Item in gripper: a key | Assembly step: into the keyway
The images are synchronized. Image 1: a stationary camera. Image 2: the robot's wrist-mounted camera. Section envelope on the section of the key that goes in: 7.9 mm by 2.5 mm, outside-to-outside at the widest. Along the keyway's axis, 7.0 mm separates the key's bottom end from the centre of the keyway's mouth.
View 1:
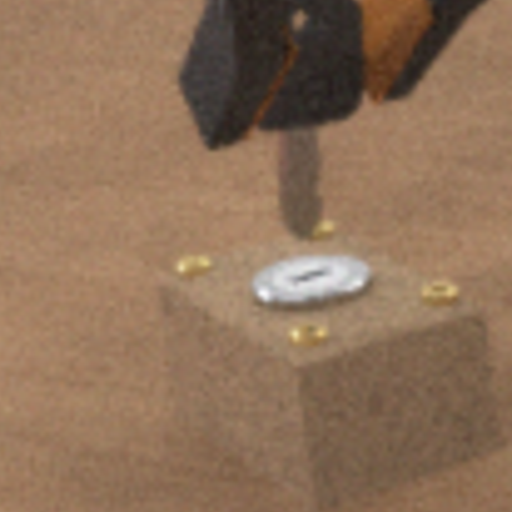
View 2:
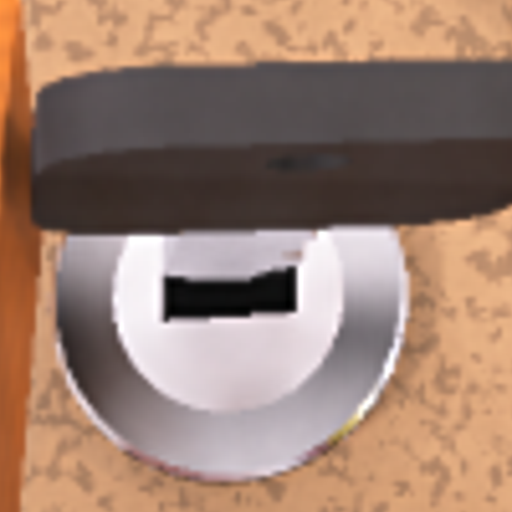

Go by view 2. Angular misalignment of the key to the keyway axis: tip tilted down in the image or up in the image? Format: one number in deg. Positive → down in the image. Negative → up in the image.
0
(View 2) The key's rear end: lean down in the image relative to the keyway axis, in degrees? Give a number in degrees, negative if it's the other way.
0
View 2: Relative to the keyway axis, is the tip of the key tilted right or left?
left
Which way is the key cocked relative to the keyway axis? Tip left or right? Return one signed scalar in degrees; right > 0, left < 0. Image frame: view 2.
-7
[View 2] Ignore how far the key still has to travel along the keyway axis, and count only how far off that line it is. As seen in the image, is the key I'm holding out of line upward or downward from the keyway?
upward
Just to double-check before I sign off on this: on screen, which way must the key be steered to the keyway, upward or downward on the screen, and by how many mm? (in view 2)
Downward, 1 mm
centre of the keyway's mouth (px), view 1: [310, 276]
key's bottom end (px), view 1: [302, 237]
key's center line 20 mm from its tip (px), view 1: [301, 129]
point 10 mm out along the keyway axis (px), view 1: [303, 223]
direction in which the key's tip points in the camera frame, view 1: [0.03, 0.97, 0.25]
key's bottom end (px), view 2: [226, 257]
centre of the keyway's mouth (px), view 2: [228, 293]
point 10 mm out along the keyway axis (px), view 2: [224, 269]
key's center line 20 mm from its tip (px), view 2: [261, 199]
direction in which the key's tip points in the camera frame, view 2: [-0.17, 0.36, 0.92]
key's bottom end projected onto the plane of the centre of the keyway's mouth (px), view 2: [229, 274]
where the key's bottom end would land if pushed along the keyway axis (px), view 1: [307, 274]
